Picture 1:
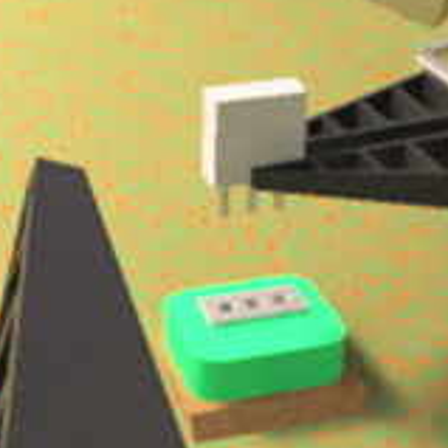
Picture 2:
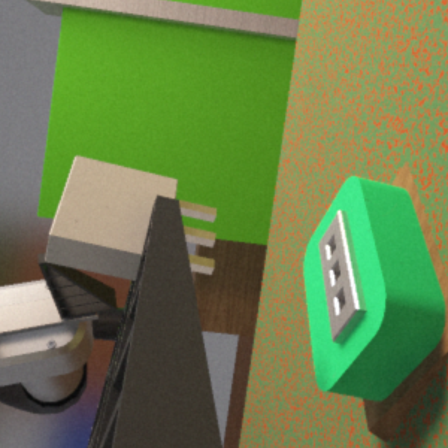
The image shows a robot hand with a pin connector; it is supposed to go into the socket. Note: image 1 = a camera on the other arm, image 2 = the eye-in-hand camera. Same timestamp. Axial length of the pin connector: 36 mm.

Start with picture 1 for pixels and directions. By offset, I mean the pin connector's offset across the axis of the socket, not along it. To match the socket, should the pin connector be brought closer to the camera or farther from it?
Farther
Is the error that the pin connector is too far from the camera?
No
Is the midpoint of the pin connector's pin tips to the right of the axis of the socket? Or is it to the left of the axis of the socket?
left
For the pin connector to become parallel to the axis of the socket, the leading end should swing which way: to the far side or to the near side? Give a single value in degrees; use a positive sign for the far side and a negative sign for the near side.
0
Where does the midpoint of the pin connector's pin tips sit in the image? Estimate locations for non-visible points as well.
(251, 211)
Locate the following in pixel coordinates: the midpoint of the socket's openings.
(253, 302)
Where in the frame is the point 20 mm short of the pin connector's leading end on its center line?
(253, 145)
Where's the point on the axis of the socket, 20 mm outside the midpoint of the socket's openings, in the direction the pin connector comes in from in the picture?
(256, 241)
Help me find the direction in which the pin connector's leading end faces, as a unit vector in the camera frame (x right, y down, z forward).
[0.02, 0.89, 0.45]
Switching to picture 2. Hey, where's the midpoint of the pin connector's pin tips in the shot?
(213, 240)
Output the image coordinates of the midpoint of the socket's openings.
(335, 272)
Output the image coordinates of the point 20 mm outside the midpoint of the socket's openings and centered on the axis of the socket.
(255, 254)
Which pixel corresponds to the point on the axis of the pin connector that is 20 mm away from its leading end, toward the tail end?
(130, 221)
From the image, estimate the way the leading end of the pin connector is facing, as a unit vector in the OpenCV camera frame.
[0.96, 0.24, 0.15]
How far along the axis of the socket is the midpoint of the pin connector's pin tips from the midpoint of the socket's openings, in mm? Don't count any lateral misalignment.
30.0 mm
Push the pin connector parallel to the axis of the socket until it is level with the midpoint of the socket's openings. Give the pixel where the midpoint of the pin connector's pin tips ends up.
(332, 266)
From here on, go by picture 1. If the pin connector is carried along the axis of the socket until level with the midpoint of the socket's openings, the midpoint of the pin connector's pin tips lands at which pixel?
(247, 305)
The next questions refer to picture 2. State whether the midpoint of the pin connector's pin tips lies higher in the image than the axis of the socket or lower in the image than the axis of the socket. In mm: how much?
1.1 mm higher
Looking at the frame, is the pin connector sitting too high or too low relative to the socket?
Too high
